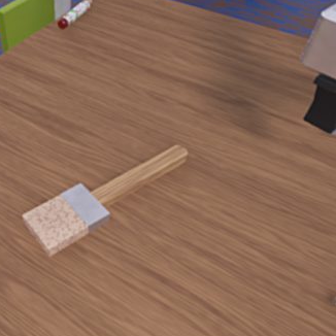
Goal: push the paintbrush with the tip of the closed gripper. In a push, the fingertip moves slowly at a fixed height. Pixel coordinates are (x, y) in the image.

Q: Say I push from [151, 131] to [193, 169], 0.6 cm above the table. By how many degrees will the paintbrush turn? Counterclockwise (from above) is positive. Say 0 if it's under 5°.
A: -19
